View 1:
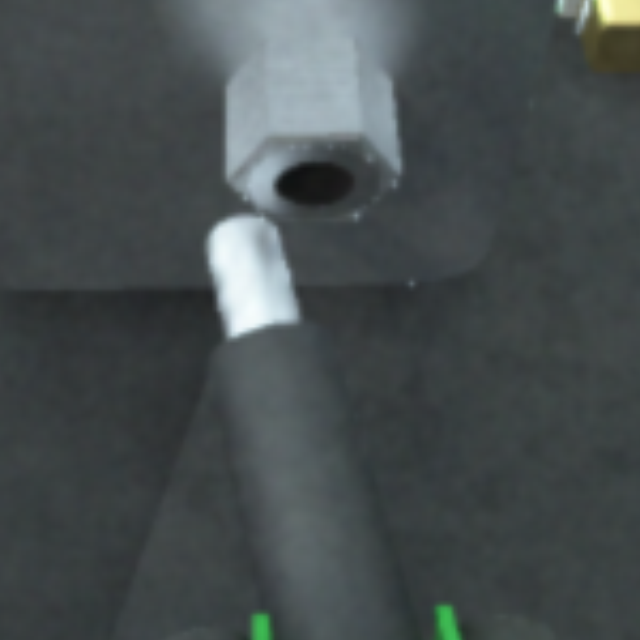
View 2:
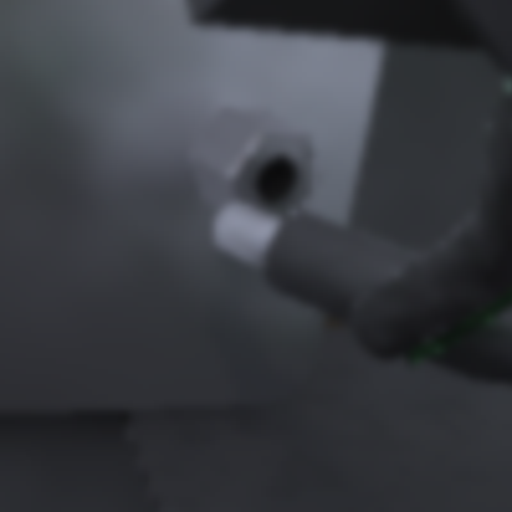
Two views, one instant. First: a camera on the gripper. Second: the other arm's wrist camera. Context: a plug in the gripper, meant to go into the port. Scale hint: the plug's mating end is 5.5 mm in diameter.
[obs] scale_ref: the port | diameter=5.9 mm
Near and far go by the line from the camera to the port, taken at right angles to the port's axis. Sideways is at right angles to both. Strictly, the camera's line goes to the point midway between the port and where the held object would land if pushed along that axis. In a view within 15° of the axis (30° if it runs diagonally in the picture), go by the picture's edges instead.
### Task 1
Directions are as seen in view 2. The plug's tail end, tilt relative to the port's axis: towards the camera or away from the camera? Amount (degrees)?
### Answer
9.7° away
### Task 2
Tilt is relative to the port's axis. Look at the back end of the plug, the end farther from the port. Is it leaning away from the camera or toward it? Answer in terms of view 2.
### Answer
Away
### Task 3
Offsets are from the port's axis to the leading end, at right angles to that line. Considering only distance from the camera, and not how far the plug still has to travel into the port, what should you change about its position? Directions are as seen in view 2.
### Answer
Move it farther from the camera
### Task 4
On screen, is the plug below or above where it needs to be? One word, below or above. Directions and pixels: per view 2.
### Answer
below
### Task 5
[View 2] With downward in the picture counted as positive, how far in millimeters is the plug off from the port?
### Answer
+7 mm
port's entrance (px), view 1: (314, 184)
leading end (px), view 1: (239, 230)
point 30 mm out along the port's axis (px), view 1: (333, 596)
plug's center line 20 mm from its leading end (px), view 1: (300, 469)
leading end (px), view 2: (227, 224)
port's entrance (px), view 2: (276, 179)
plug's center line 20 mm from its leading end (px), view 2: (355, 278)
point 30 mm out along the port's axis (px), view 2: (434, 268)
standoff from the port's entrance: 1 mm
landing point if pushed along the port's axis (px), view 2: (225, 222)
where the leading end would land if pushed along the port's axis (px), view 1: (239, 224)
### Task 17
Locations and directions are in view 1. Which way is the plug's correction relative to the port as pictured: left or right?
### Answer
Right
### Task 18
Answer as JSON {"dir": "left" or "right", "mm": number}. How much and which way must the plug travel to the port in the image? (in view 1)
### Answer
{"dir": "right", "mm": 6}
